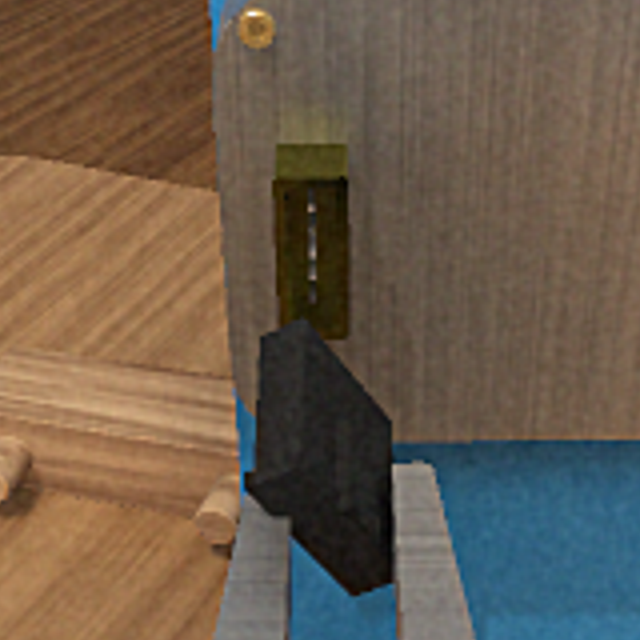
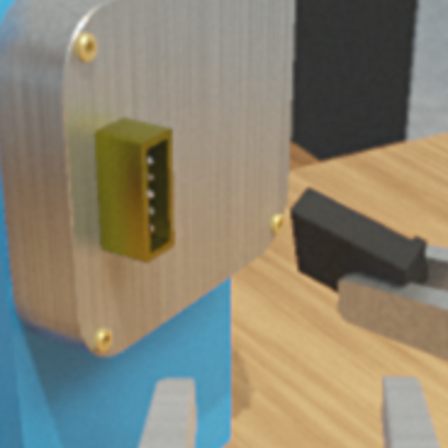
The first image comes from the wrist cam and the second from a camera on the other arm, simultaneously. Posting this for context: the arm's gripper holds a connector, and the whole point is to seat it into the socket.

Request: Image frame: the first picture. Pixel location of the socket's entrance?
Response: (312, 261)

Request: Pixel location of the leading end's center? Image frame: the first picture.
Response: (327, 380)

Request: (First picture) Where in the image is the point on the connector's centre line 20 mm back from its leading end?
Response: (327, 528)

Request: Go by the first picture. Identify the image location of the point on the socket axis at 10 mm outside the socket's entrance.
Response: (311, 303)

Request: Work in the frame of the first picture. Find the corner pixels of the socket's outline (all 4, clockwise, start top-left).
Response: (284, 188), (336, 188), (338, 329), (289, 330)

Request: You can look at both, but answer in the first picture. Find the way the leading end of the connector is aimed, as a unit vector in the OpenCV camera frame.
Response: [0.01, -0.78, 0.62]

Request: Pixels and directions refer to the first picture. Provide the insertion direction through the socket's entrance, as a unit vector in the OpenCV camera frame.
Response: [0.00, -0.62, 0.78]

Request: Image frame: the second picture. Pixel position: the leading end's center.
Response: (301, 230)

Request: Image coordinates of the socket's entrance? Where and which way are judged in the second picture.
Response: (158, 197)

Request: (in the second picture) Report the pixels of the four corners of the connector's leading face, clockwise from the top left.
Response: (308, 184), (314, 247), (296, 272), (287, 210)

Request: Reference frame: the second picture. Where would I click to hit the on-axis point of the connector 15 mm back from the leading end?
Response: (382, 272)

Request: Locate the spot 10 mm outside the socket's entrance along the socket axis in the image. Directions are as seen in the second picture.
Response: (209, 210)

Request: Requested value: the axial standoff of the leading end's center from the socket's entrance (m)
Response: 0.0263 m

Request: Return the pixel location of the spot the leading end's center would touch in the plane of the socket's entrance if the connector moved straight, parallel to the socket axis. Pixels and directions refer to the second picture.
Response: (165, 192)

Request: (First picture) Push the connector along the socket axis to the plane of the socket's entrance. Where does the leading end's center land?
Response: (328, 260)

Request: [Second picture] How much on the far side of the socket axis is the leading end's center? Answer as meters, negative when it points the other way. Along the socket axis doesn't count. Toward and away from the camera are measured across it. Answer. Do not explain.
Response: +0.0016

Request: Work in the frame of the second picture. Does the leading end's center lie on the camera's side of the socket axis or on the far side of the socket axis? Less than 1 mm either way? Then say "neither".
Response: Far side

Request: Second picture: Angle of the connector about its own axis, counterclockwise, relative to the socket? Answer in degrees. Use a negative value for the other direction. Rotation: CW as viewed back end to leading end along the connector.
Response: +31

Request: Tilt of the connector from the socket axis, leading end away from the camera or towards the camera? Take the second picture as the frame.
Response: Towards

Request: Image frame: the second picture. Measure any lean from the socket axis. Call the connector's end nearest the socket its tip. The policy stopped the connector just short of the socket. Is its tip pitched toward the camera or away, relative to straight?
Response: Its tip is pitched toward the camera.

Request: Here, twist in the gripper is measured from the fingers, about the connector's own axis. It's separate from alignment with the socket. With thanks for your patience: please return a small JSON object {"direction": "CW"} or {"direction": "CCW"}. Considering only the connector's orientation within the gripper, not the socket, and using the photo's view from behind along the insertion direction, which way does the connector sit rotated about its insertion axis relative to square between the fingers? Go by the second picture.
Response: {"direction": "CCW"}

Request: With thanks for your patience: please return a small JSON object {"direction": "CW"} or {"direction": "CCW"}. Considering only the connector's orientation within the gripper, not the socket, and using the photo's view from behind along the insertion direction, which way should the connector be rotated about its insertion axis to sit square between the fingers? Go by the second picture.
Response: {"direction": "CW"}
